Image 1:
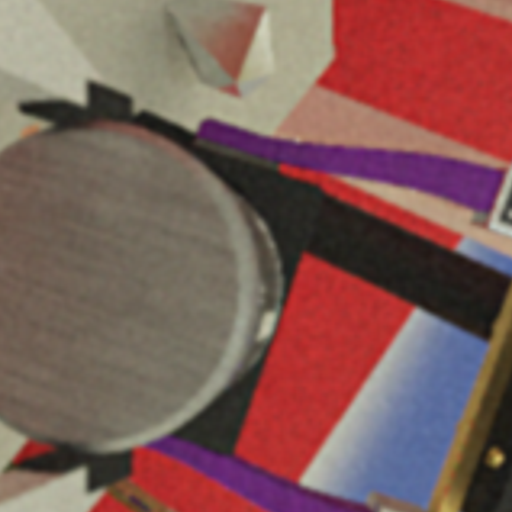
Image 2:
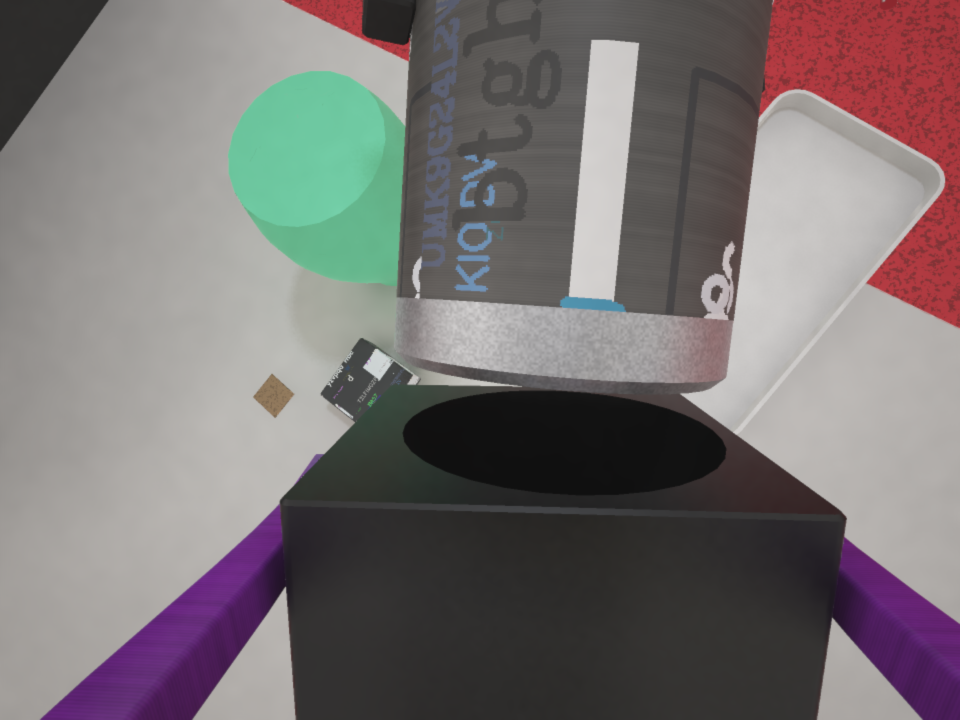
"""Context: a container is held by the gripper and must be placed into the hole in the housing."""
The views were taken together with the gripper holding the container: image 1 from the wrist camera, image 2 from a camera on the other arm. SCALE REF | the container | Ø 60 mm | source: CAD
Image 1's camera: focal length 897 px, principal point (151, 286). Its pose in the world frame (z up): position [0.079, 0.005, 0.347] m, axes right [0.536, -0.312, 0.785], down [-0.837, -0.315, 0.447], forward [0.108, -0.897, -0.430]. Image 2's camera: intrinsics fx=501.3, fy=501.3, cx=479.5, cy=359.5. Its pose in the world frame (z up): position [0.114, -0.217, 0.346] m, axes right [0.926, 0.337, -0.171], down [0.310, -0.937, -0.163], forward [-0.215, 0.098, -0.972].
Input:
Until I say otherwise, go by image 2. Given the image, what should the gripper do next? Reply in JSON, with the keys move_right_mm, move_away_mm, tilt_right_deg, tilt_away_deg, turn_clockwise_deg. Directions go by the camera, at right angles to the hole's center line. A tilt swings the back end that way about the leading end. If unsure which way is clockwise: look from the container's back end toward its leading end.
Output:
{"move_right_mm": 1.3, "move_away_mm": 4.9, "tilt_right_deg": -3, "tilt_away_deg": -5, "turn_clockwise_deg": 0}
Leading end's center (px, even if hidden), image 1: (165, 286)
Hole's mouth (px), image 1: (158, 270)
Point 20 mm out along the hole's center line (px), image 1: (146, 275)
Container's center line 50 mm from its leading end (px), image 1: (117, 286)
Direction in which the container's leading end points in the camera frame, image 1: [0.22, 0.00, 0.98]
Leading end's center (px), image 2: (552, 367)
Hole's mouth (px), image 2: (557, 427)
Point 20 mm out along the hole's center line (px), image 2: (560, 330)
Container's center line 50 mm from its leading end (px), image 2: (575, 93)
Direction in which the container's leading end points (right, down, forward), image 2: [-0.07, 0.99, 0.10]
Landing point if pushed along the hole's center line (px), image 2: (550, 434)
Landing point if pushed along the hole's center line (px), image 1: (172, 282)
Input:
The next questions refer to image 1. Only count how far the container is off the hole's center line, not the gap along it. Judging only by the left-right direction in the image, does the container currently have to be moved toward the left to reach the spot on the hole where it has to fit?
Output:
Yes
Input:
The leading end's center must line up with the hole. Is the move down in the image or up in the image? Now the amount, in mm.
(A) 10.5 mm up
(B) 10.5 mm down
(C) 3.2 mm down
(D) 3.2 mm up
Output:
D
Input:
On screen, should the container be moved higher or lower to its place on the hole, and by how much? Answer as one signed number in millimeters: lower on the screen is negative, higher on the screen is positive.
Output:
+3.2 mm
